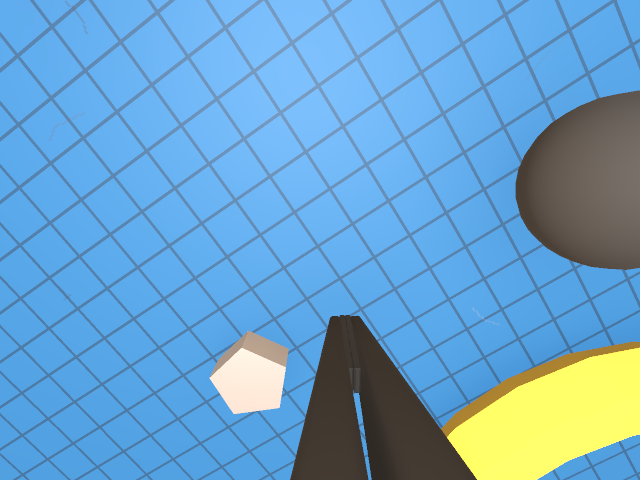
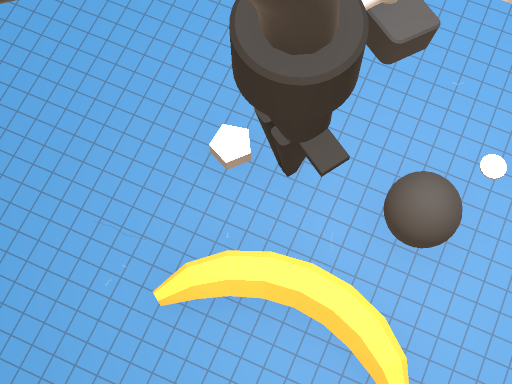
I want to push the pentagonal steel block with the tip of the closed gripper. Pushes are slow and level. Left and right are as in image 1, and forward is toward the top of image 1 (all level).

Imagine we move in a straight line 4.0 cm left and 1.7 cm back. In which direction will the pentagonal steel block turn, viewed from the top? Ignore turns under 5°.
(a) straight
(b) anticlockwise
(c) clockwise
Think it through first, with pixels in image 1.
The push goes from [344, 324] to [252, 358].
In image 1, it goes mostly left.
The center of mass is at [253, 373]. Projected to the push's height, it's at [251, 377].
The push's line passes above the center of mass.
Pushing left, above the center of mass, turns it counterclockwise.
Answer: b

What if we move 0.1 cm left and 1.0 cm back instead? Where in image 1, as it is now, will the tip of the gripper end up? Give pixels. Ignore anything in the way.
[342, 344]

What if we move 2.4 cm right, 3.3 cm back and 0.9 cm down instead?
[392, 378]
